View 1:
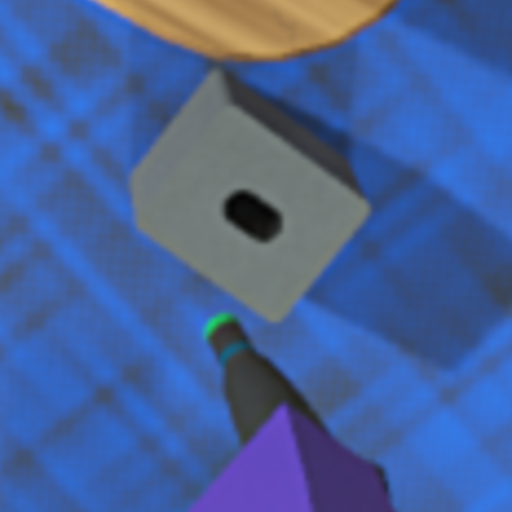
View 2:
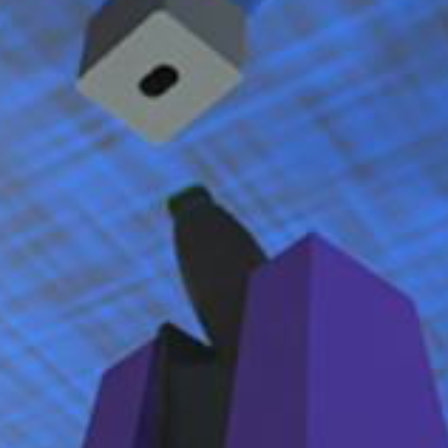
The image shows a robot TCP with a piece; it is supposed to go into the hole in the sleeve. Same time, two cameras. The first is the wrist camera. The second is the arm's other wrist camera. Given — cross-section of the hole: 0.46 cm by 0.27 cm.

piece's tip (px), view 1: (226, 337)
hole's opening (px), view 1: (253, 216)
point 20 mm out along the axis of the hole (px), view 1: (283, 321)
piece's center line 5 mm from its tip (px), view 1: (253, 385)
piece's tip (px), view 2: (186, 198)
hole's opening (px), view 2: (158, 81)
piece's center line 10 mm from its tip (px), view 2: (214, 251)
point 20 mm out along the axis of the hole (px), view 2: (139, 225)
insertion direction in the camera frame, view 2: [0.04, -0.75, 0.66]
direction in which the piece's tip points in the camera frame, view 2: [-0.28, -0.55, 0.79]
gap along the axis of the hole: 12.8 mm
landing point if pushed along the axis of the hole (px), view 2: (195, 109)
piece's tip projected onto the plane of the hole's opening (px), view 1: (211, 269)
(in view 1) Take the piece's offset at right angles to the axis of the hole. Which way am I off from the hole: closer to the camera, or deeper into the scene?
Deeper into the scene.
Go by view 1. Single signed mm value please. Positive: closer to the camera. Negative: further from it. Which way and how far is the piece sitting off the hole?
-3.0
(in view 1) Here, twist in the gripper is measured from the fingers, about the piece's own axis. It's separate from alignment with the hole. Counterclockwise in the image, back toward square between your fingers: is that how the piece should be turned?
Yes
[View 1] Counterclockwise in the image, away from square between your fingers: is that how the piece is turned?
No
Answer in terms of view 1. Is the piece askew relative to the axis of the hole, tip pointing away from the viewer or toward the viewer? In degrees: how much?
20° toward
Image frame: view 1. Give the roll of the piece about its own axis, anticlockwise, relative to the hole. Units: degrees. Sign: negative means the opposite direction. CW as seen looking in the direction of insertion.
-27
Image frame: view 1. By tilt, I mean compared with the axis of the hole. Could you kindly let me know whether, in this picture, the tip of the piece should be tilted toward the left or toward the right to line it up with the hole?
The tip should be tilted toward the right.
